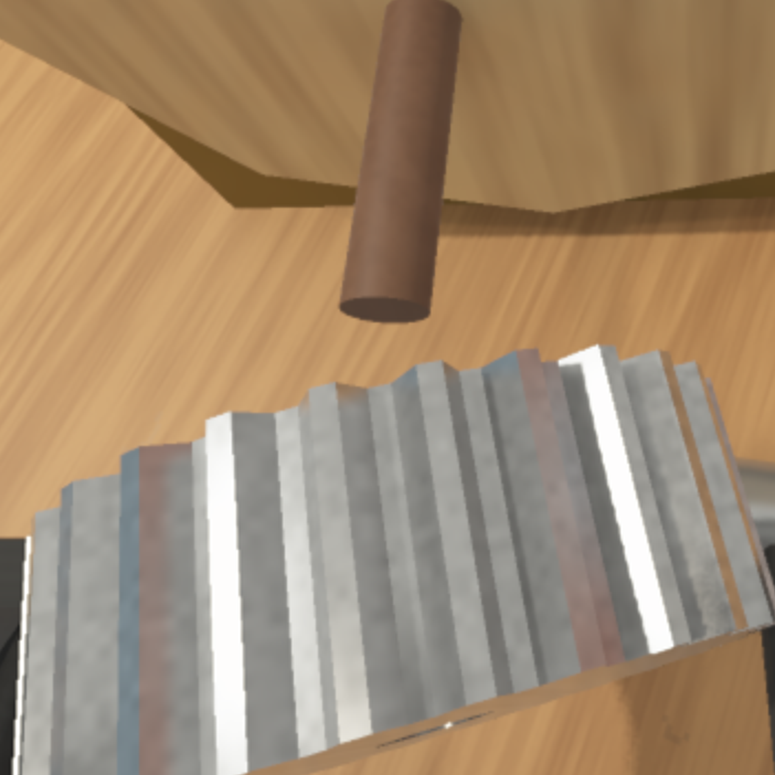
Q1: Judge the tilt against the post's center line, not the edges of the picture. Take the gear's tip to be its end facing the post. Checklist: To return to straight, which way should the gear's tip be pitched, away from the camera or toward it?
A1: The tip should be pitched 5° toward the camera.

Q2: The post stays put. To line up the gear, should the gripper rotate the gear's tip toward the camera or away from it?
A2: Rotate the tip 5° toward the camera.

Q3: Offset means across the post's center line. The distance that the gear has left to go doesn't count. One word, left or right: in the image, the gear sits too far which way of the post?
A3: right

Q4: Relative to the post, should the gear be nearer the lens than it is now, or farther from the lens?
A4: Farther

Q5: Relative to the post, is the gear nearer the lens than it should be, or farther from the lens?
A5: Nearer

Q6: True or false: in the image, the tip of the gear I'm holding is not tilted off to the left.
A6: False

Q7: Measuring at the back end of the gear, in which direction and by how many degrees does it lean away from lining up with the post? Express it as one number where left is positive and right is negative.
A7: -14°
